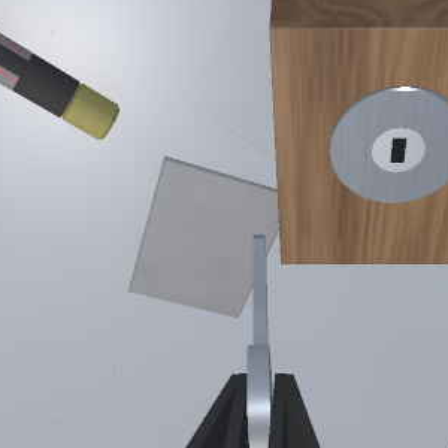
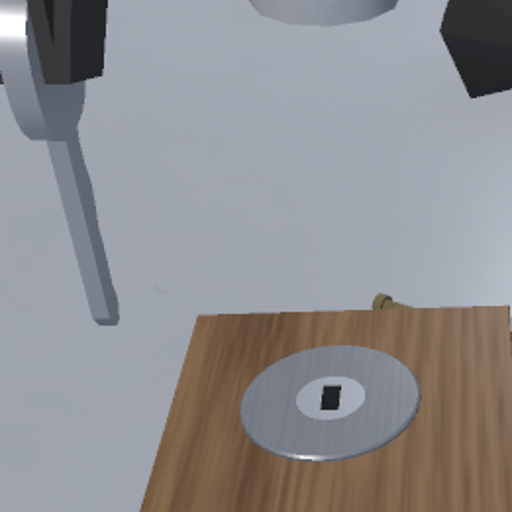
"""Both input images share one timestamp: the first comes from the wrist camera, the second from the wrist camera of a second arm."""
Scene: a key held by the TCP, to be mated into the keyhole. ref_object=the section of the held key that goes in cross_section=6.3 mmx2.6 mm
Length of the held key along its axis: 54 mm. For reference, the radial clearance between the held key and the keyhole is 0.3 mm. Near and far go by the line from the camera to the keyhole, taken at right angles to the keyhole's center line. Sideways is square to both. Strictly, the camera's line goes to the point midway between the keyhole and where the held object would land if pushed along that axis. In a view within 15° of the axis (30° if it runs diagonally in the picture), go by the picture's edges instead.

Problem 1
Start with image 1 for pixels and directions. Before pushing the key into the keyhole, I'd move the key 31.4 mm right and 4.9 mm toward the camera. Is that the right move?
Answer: Not yet. Tilt the key's rear end 4° left, pivoting on its tip. Then make that move, and slide it straight in.
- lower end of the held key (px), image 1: [259, 237]
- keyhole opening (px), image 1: [398, 150]
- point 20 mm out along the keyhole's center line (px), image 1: [406, 207]
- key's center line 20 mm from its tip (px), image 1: [260, 306]
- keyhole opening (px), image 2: [330, 397]
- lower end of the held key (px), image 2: [109, 322]
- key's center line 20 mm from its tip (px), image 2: [82, 212]
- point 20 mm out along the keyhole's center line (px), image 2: [315, 307]
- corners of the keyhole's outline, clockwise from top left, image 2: [323, 385], [341, 385], [338, 409], [320, 410]
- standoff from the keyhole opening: 22.7 mm
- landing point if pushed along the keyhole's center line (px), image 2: [144, 427]
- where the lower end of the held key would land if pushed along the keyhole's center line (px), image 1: [264, 172]
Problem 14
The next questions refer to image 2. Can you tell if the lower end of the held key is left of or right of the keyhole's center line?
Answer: left
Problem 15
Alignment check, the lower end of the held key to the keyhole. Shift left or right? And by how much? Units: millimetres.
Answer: 31.6 mm right
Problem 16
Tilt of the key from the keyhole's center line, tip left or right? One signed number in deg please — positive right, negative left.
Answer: -4
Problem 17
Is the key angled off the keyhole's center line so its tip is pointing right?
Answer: no
